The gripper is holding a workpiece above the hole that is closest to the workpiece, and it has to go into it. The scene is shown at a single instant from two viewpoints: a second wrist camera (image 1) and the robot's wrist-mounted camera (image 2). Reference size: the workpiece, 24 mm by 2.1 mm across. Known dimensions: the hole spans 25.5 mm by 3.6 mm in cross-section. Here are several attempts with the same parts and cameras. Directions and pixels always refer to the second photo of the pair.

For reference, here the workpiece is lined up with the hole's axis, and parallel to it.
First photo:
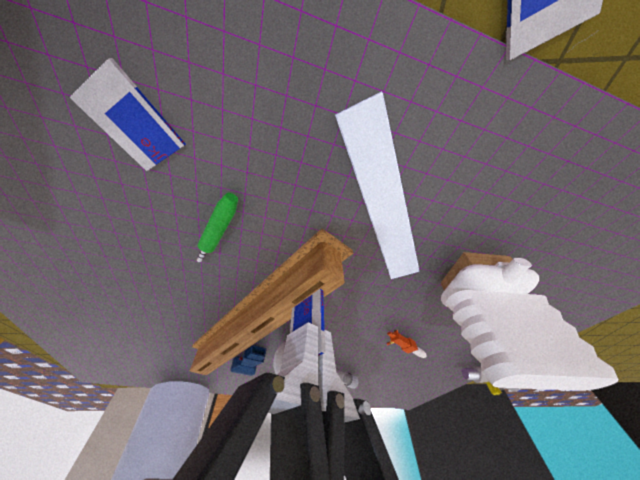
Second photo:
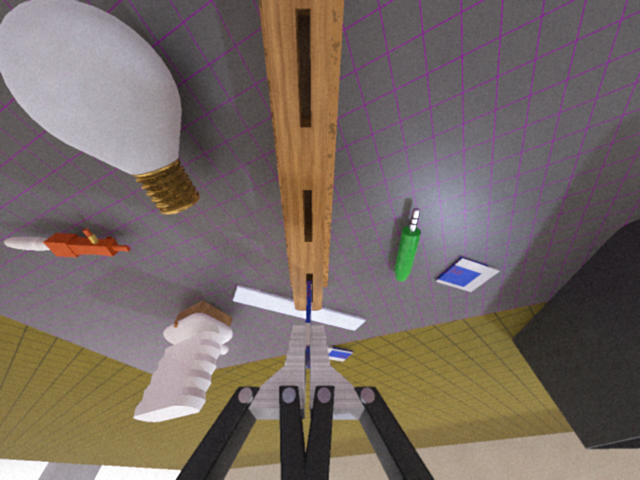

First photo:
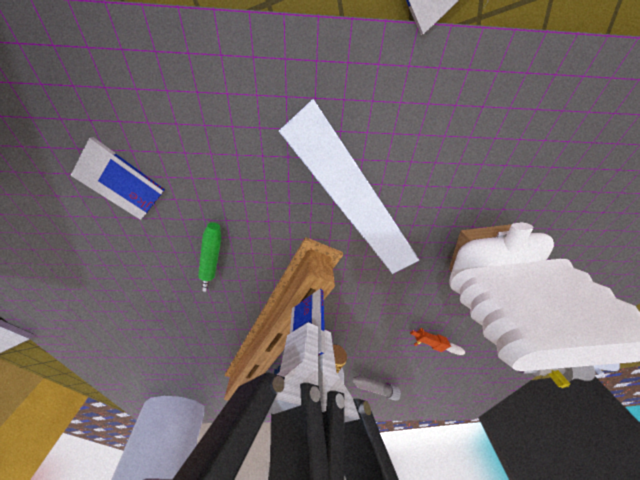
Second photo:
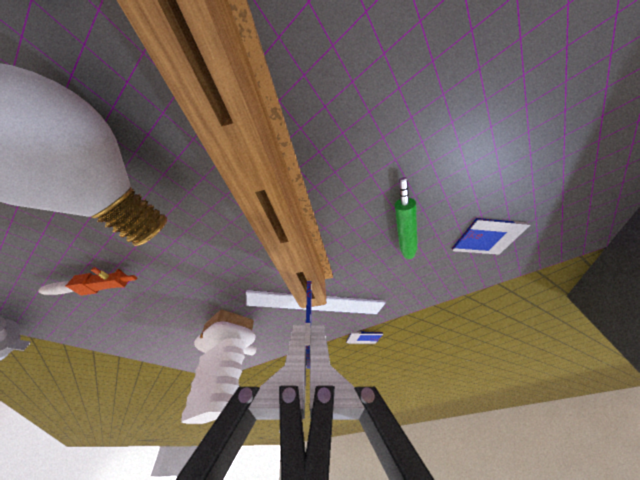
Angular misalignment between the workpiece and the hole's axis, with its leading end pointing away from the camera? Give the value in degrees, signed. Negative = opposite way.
4

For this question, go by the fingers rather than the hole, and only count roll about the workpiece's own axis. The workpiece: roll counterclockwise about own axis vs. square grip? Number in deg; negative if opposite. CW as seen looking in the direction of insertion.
0

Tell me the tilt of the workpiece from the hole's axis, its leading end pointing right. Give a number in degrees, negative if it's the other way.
2

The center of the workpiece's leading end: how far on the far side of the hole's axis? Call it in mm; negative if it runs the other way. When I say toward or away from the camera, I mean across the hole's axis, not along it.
5.2

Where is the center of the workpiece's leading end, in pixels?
(309, 295)

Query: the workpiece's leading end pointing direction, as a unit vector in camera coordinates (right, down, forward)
[0.00, -0.65, 0.76]

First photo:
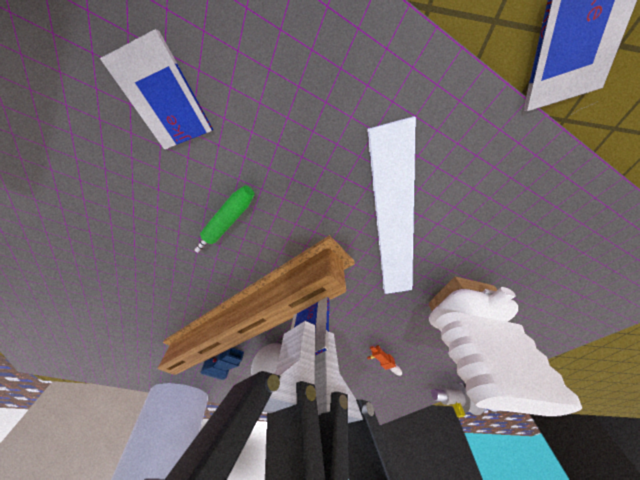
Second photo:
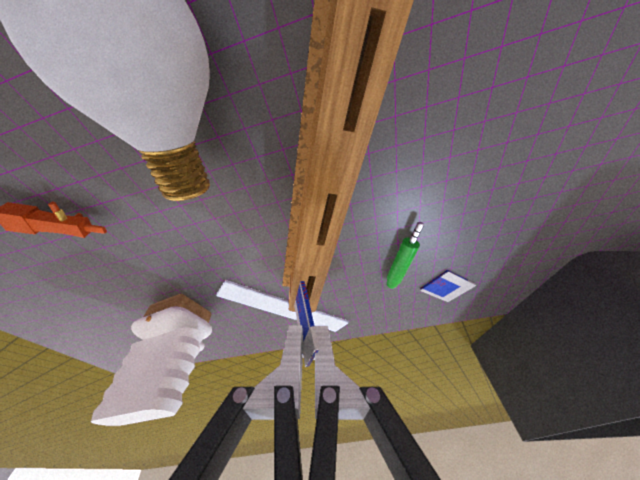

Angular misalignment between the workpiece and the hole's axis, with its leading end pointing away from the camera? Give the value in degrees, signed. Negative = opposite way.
-6

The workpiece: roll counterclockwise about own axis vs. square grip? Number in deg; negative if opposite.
-11

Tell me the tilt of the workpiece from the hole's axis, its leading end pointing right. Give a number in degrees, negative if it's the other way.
-11

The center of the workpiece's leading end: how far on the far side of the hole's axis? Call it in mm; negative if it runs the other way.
-1.7

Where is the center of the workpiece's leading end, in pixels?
(298, 293)

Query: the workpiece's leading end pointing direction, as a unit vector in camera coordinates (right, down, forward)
[-0.22, -0.74, 0.64]

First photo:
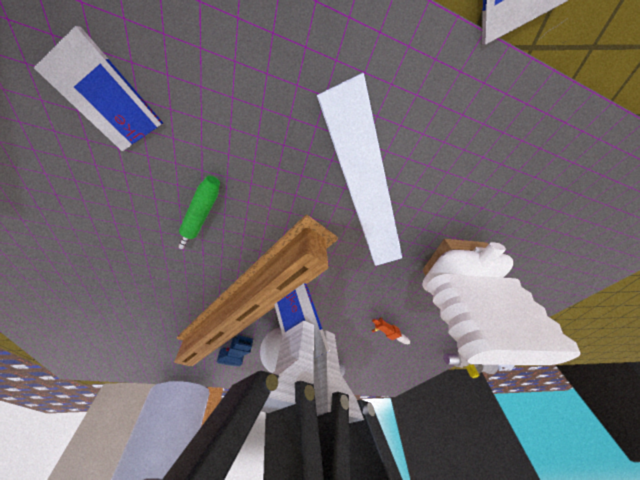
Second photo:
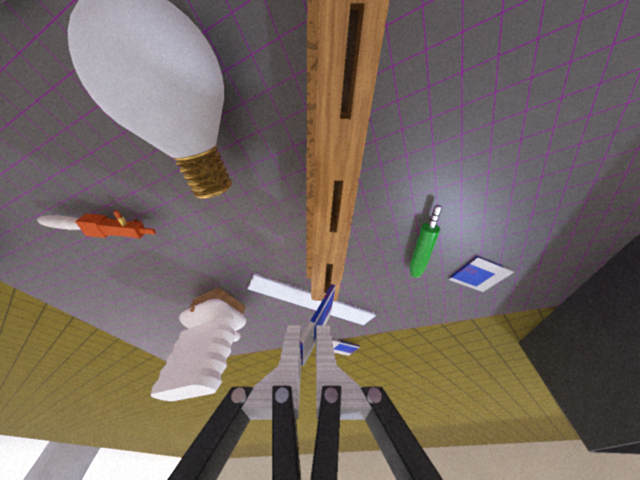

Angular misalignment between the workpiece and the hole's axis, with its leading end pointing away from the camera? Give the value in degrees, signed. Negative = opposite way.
3

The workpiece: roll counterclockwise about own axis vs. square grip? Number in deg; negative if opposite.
-2

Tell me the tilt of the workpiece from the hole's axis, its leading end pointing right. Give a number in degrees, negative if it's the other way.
25

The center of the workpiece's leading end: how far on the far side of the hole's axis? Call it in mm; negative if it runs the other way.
1.7

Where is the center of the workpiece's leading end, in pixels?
(331, 298)

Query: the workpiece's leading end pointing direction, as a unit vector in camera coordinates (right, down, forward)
[0.45, -0.57, 0.68]

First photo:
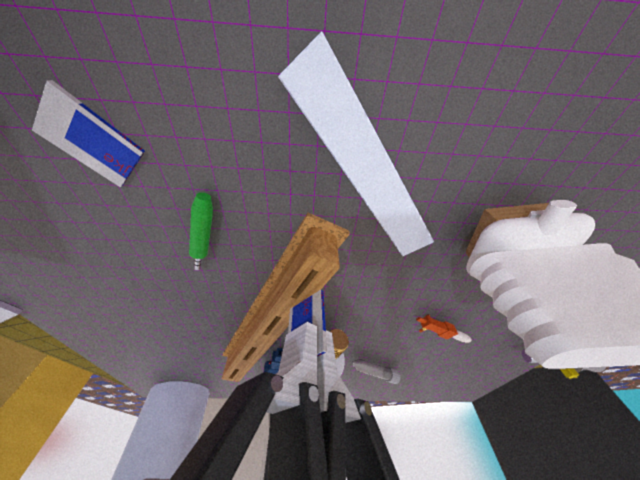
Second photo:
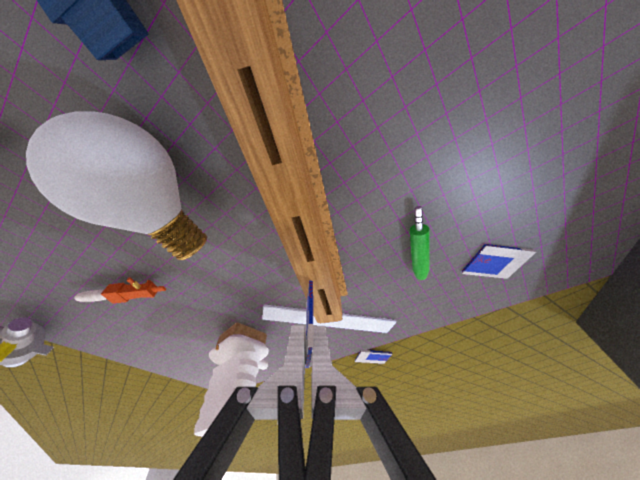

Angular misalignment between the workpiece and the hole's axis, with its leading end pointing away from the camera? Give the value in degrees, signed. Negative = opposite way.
-2

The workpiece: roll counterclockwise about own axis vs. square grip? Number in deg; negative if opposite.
-5

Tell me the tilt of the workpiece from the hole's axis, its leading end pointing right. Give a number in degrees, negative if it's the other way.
0

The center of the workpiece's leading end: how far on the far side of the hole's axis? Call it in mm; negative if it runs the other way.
-8.8

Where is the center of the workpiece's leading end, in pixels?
(309, 294)

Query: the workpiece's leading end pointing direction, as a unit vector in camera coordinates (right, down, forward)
[-0.01, -0.68, 0.73]

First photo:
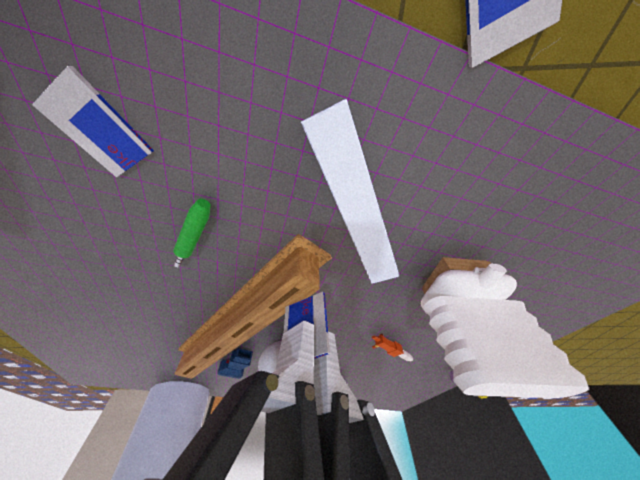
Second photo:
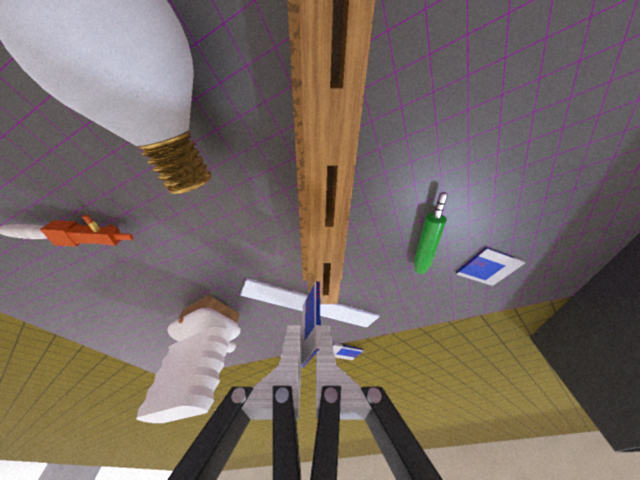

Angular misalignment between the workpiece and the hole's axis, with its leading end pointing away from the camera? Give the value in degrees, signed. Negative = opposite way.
-3

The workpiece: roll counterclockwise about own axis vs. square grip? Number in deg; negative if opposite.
-18

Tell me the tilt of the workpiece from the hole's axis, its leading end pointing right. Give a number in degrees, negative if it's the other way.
0

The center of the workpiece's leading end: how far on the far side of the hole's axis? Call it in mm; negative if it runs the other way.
9.0

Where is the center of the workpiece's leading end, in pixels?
(310, 294)

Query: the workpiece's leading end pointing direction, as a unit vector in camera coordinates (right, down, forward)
[0.00, -0.69, 0.72]
